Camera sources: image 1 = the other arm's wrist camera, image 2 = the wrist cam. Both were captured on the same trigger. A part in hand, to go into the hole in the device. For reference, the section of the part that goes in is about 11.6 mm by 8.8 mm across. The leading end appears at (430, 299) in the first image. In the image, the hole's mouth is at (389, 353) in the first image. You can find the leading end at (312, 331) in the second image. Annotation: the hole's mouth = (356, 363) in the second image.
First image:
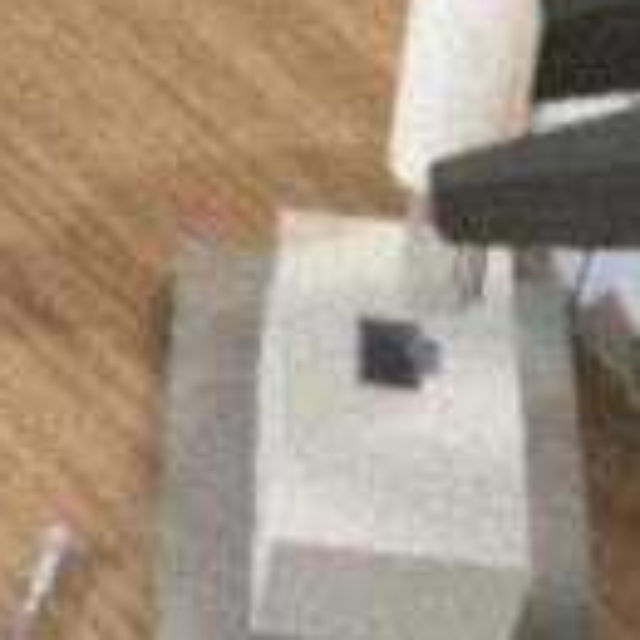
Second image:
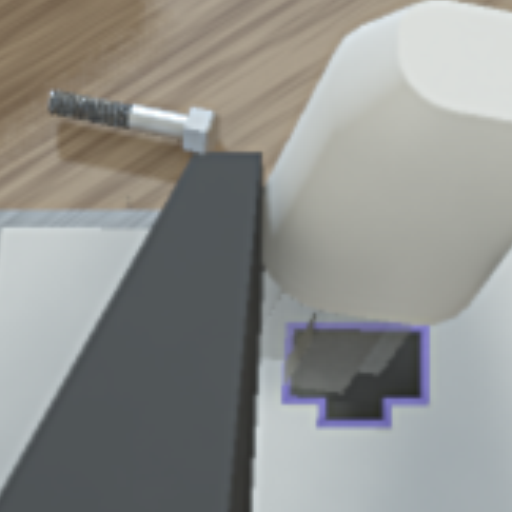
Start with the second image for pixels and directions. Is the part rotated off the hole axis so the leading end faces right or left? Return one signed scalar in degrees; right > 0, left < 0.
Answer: -21
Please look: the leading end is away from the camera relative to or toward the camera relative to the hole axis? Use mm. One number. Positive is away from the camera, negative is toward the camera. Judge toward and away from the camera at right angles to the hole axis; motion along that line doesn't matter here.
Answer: -2.3
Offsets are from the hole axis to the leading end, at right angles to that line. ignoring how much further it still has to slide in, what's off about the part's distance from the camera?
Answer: it's too close
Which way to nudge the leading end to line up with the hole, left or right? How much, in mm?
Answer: Right, 3.4 mm
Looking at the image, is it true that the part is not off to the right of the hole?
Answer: Yes
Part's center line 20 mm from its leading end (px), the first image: (456, 135)
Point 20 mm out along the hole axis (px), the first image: (419, 225)
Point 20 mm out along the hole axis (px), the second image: (342, 252)
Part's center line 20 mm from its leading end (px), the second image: (387, 213)
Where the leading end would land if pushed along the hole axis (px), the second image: (322, 392)
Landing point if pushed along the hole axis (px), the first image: (413, 371)
